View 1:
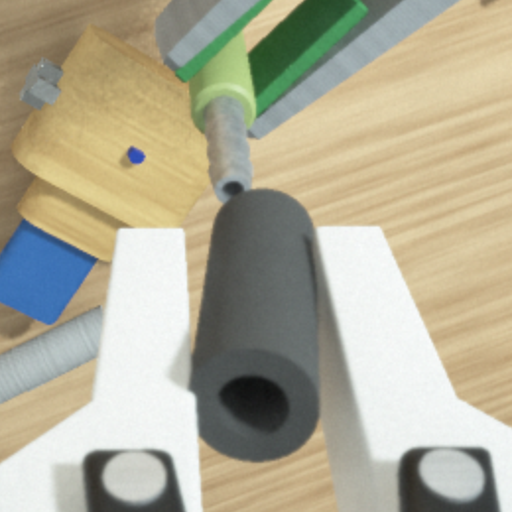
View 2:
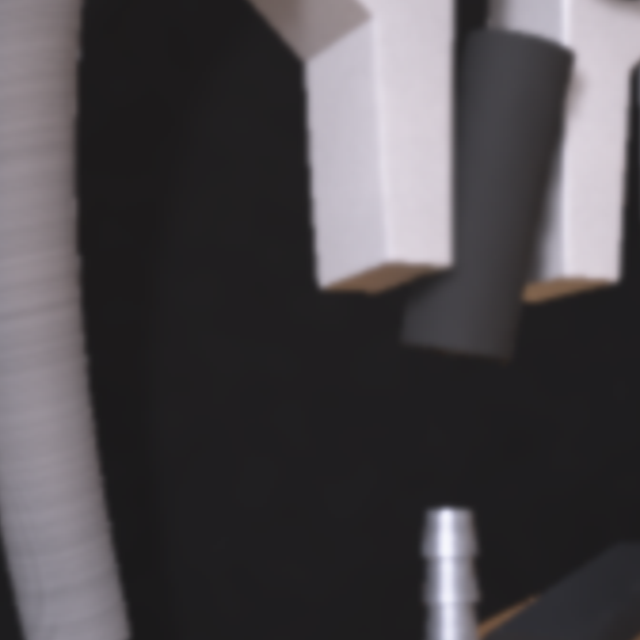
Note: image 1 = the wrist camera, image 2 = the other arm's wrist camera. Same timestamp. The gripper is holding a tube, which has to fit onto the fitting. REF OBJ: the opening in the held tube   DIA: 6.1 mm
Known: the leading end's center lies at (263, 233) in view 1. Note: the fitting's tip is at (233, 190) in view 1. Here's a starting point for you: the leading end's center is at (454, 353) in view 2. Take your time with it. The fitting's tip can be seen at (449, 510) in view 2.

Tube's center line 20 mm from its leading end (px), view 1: (257, 331)
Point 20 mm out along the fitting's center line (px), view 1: (245, 294)
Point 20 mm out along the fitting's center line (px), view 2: (448, 315)
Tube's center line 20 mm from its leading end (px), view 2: (496, 156)
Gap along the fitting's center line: 15.5 mm
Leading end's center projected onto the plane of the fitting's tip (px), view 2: (455, 511)
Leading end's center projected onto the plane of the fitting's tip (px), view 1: (251, 157)
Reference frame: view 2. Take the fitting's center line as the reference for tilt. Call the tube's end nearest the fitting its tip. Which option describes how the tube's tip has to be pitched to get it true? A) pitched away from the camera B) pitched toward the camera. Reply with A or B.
B
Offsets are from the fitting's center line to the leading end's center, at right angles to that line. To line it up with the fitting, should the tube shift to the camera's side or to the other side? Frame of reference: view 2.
the other side
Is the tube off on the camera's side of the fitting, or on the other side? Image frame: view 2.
the camera's side
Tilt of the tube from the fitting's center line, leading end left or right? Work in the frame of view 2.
Left
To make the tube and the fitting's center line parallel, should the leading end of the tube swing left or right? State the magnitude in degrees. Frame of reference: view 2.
11° right
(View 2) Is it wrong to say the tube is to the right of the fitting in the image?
No
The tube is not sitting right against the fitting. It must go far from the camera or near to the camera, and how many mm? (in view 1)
Far from the camera, by 4.4 mm.
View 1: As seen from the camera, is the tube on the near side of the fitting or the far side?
near
